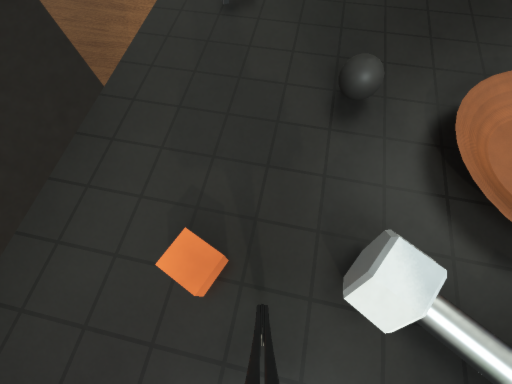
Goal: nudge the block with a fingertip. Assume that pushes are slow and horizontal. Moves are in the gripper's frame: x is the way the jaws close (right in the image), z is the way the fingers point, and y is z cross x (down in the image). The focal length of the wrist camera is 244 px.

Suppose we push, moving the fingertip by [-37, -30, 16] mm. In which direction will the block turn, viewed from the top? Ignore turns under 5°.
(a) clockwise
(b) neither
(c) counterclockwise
c
